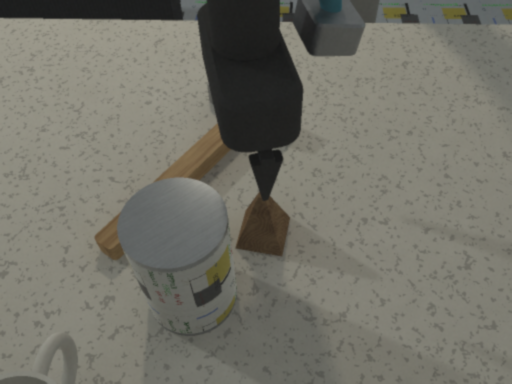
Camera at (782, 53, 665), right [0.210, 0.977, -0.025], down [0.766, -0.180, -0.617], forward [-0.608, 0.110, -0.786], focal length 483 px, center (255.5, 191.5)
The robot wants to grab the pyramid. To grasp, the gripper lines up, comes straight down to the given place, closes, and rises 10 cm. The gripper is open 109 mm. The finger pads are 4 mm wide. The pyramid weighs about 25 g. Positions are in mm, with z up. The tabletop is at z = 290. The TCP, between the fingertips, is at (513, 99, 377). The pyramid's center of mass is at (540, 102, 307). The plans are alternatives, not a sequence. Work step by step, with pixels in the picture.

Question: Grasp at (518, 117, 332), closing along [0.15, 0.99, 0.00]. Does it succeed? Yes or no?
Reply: Open fingertips: (212, 186) and (334, 178)
Their height above the table: 42 mm
Way in: clear.
Between the pads: nothing. They close 13 mm to the side of it.
Answer: No

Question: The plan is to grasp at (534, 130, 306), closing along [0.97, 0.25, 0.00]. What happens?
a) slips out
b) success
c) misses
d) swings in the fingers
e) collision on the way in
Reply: Open fingertips: (263, 172) and (321, 258)
Their height above the table: 16 mm
Way in: clear.
Between the pads: nothing. They close 3 mm to the side of it.
Answer: c

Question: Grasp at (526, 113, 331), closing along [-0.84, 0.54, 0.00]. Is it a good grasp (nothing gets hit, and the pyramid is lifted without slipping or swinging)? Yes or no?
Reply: Open fingertips: (248, 240) and (289, 148)
Their height above the table: 41 mm
Way in: clear.
The fingers overlap it by 16 mm from their tips.
Width at the pads: 16 mm
Once gripped, the pads press on it about 20° from head-on.
Weight: about 25 g
Center of mass: (263, 222), 1 mm horizontally from the middle of where it's gripped
The pads can hold that.
Answer: Yes

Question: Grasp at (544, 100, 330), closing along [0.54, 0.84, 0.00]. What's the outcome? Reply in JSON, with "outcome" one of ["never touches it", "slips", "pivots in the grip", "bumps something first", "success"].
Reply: Open fingertips: (202, 193) and (322, 228)
Their height above the table: 40 mm
Way in: clear.
The fingers overlap it by 17 mm from their tips.
Width at the pads: 17 mm
Once gripped, the pads press on it about 20° from head-on.
Weight: about 25 g
Center of mass: (263, 222), 4 mm horizontally from the middle of where it's gripped
The pads can hold that.
Answer: {"outcome": "success"}

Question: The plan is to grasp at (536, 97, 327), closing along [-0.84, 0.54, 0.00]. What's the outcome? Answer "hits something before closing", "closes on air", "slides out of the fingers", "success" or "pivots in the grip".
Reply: Open fingertips: (232, 257) and (276, 161)
Their height above the table: 37 mm
Way in: a finger hits the can at (223, 202).
Answer: hits something before closing
